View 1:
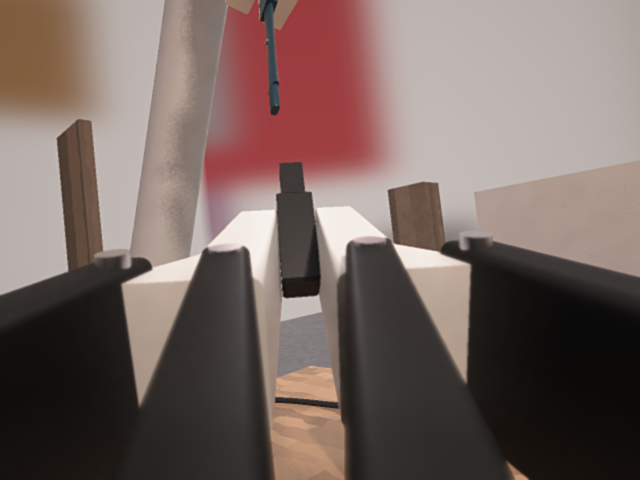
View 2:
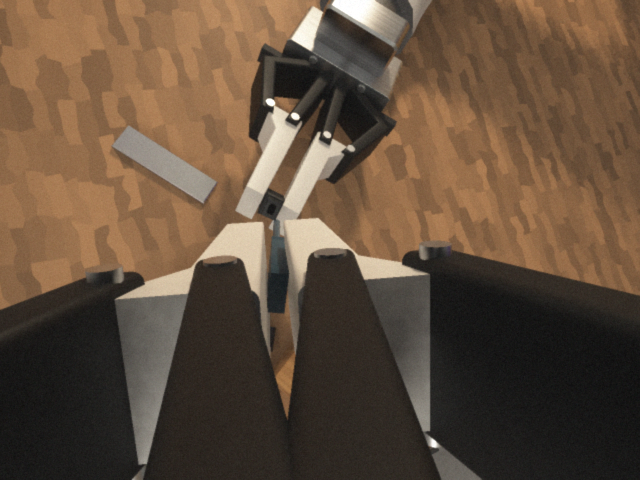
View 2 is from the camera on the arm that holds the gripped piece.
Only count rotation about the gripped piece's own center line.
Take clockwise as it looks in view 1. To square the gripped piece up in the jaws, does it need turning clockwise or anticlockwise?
Clockwise
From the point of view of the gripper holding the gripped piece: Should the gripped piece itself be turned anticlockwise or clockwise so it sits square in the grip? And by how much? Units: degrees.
Anticlockwise, 10°
